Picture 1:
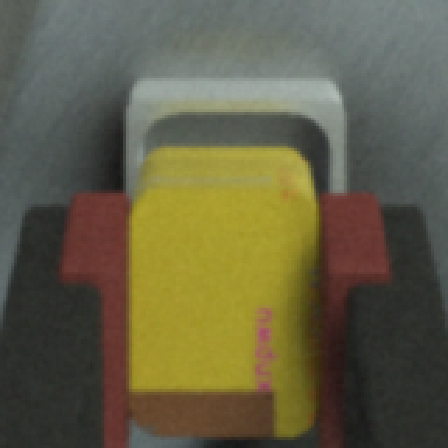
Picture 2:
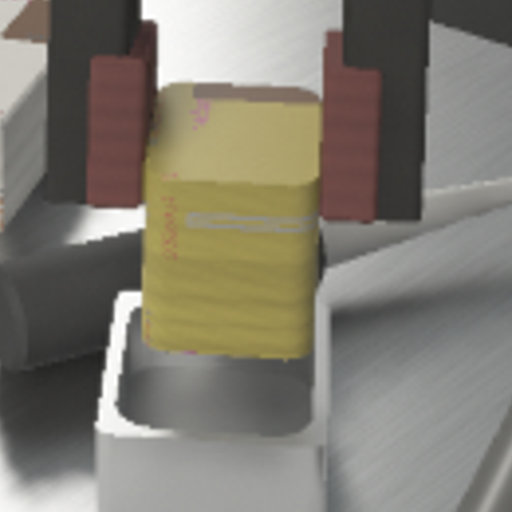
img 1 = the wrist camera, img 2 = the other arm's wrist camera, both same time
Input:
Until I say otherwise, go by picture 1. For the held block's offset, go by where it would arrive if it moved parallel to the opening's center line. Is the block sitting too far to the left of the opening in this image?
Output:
Yes

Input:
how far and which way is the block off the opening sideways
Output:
1 mm left

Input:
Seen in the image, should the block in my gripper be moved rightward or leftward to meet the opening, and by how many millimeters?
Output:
Rightward, 1 mm

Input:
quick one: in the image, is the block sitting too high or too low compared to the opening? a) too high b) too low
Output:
b

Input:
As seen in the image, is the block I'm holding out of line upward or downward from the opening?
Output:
downward

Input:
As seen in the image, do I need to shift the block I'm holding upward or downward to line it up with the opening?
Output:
upward
